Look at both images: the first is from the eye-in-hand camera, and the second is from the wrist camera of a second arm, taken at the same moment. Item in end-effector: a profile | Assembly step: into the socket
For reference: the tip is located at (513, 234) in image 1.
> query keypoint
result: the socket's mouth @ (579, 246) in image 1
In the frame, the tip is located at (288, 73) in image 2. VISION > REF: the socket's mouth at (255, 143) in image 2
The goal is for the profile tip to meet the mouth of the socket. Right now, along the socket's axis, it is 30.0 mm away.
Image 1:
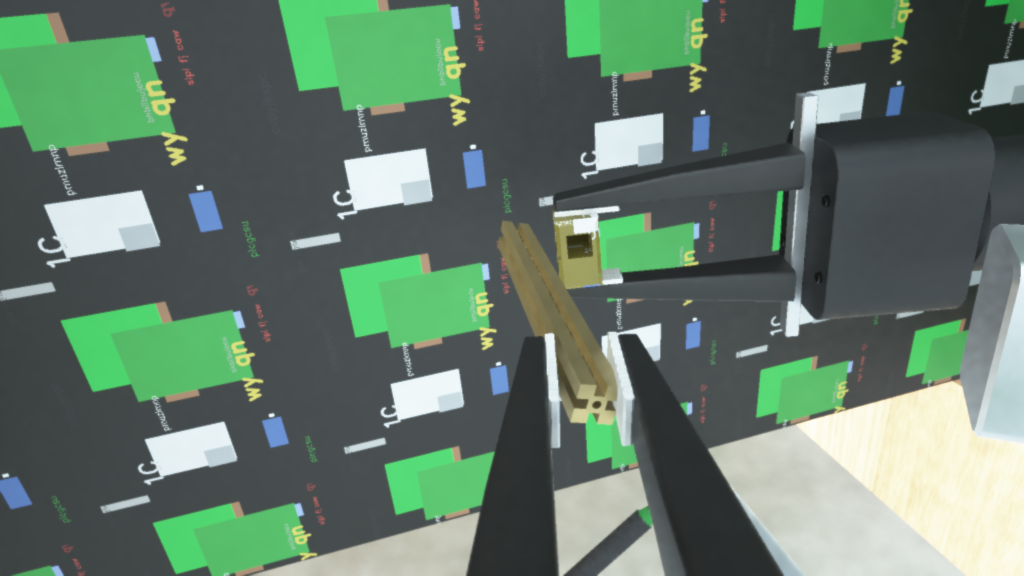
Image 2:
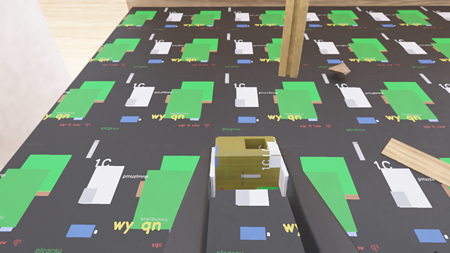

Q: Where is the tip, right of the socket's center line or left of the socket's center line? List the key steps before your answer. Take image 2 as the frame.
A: Tip at (288, 73), socket at (255, 143)
Gap along the axis ≈ 30.0 mm
Pushed straight in, it lands at (284, 122)
Its miss has a component of 26.7 px right
Scale that way ≈ 1.81 px/mm
Offset = 26.7 / 1.81 = 14.8 mm
Answer: Right
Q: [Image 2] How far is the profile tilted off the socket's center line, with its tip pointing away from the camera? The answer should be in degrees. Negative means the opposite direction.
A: 10
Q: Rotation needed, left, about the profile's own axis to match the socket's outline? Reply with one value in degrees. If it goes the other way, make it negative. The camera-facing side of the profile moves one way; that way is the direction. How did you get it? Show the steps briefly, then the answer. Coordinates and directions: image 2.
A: Across its tip, its midline runs from (279, 72) to (297, 74)
Matched to the socket, that would run from (279, 73) to (297, 72)
So it's rolled about 18° left
Answer: -18
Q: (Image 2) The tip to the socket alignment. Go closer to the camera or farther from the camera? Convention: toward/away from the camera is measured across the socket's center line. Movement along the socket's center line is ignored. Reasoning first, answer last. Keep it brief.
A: Image 2: tip at (288, 73), socket at (255, 143)
Image 1: tip at (513, 234), socket at (579, 246)
Let g be the gap along the axis, d the offset away from image 2's camera, and s the offset to the right in image 2
s ≈ 14.7 mm
In image 2 it looks 40.1 mm out along the axis: 0.87 g + 0.49 d - 0.03 s = 40.1
In image 1 it looks -23.6 mm across the axis (right is positive): -0.95 d + 0.3 s = -23.6
Solving: g = 30.0 mm, d = 29.5 mm
Answer: Closer
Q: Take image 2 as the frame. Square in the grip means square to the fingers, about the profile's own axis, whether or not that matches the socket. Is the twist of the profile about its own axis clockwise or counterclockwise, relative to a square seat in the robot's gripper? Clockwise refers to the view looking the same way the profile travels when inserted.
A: Clockwise
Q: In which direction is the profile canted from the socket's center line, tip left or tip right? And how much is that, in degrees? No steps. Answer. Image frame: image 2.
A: 1 degree left
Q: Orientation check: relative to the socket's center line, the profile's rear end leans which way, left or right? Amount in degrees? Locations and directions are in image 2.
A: 1 degree right
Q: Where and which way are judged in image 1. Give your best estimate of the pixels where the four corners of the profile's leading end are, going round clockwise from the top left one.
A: (502, 220), (528, 224), (523, 248), (497, 245)
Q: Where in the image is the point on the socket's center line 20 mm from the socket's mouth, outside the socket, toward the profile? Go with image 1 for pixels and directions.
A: (583, 264)
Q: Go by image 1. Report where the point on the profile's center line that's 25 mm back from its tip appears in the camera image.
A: (525, 259)
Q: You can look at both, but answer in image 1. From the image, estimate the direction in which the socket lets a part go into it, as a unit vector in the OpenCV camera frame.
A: [0.01, -0.43, 0.90]
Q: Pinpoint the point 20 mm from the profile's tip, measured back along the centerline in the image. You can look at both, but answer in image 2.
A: (293, 37)
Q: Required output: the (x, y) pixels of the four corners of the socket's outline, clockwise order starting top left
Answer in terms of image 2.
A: (244, 138), (264, 138), (267, 148), (245, 149)
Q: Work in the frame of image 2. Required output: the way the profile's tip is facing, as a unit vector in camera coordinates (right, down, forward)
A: [0.01, 0.81, 0.59]
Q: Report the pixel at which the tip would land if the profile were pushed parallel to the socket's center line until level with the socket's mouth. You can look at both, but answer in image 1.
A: (514, 209)
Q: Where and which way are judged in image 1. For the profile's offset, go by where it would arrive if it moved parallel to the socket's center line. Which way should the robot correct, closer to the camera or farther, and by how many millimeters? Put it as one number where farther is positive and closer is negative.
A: +19.8 mm
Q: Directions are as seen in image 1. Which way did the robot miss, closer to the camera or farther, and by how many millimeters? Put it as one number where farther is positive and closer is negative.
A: -19.8 mm
